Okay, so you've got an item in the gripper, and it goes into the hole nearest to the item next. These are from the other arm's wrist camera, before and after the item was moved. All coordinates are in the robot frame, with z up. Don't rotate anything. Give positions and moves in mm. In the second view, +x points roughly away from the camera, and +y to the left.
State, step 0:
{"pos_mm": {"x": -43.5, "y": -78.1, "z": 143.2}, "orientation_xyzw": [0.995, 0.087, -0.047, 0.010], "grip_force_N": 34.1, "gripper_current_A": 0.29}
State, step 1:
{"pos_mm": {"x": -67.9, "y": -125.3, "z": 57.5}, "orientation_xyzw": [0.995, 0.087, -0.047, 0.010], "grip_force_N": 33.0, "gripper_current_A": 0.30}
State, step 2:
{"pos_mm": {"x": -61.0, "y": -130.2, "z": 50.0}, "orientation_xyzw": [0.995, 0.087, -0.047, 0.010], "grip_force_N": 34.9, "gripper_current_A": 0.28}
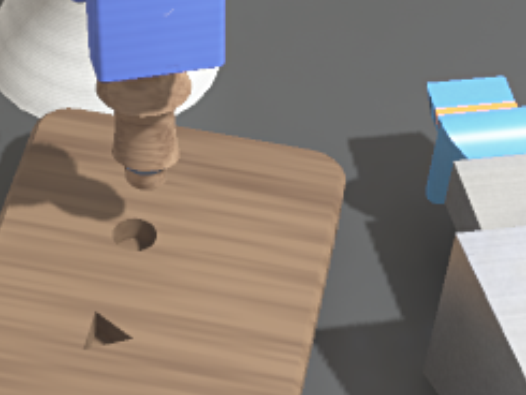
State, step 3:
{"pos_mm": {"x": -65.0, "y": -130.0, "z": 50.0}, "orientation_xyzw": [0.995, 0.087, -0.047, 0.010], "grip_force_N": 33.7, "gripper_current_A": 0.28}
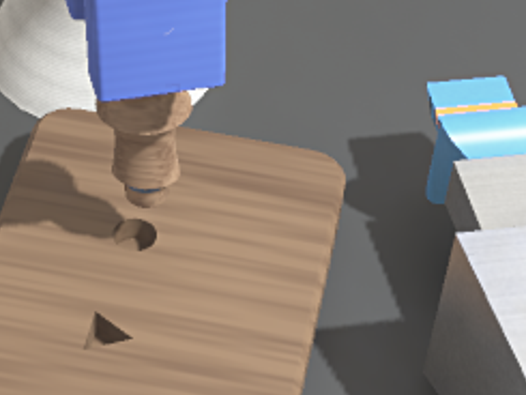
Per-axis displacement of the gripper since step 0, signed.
{"x": -21.5, "y": -51.9, "z": -93.2}
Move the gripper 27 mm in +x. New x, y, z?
{"x": -38.0, "y": -130.0, "z": 50.0}
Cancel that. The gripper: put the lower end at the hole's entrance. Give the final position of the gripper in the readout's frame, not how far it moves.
{"x": -64.1, "y": -128.1, "z": 39.7}
